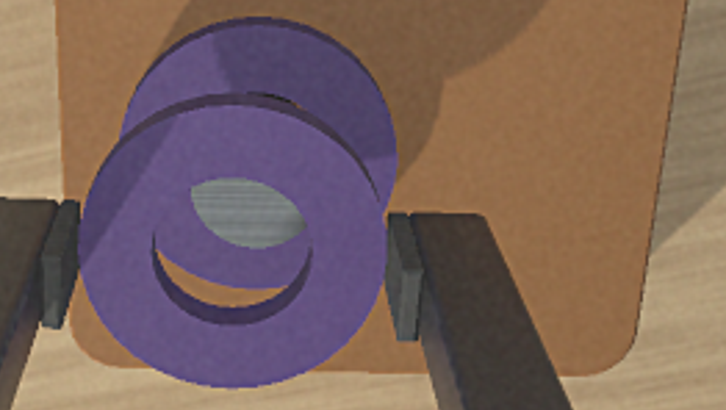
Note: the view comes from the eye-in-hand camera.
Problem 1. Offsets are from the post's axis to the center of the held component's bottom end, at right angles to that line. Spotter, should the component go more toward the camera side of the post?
Yes

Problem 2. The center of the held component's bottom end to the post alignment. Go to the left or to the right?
right

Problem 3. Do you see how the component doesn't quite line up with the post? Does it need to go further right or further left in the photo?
It needs to go further right.
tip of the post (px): (257, 186)
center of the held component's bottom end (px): (232, 236)
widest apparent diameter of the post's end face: 133 px
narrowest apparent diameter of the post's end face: 123 px
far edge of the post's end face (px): (256, 247)
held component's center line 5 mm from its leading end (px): (231, 251)
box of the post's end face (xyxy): [191, 123, 323, 247]
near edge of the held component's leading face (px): (233, 92)
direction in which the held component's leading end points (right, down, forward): [0.04, -0.39, 0.92]
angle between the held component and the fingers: 0°
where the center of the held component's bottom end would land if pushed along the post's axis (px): (233, 220)
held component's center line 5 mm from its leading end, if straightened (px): (231, 251)
